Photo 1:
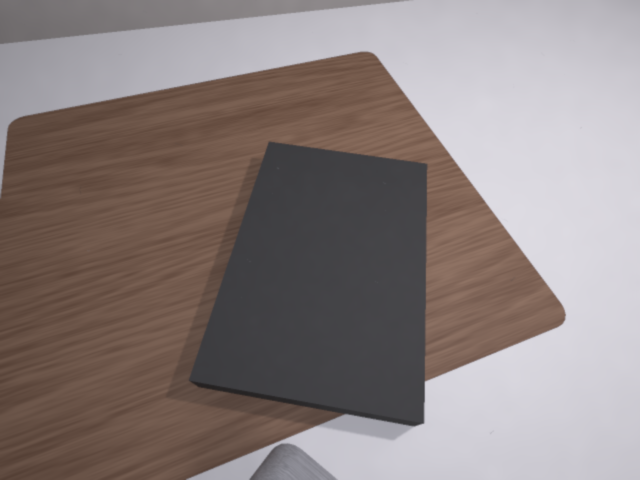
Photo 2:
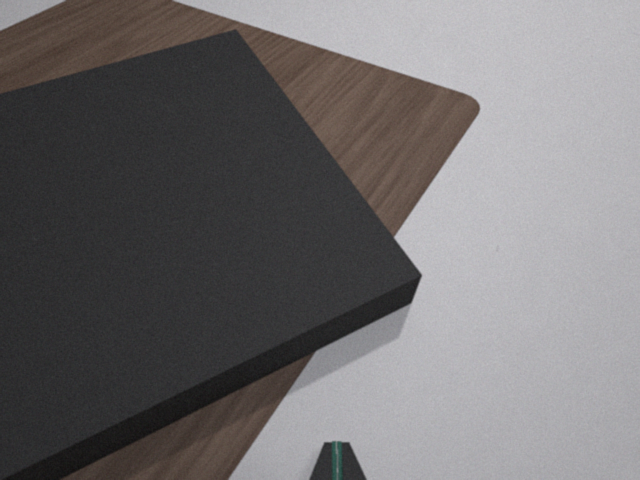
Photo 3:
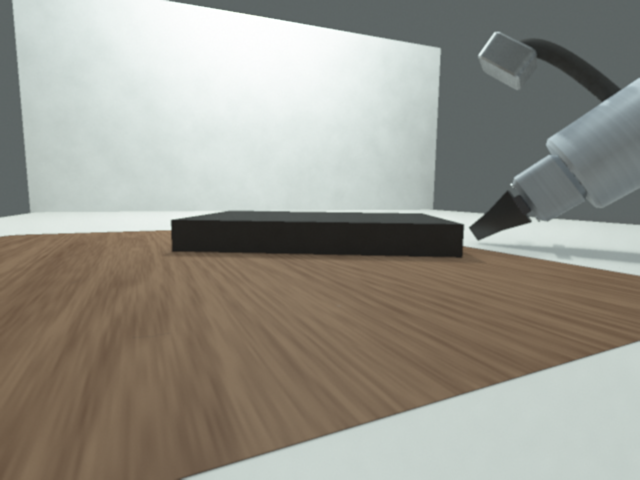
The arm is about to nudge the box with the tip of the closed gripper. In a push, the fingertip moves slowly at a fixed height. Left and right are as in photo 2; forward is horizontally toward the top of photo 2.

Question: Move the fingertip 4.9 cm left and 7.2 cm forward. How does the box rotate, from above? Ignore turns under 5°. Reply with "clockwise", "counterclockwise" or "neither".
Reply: neither

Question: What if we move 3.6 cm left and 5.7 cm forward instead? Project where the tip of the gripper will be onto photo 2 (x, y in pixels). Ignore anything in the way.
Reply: (246, 298)

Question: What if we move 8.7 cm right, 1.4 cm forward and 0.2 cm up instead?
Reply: (600, 409)
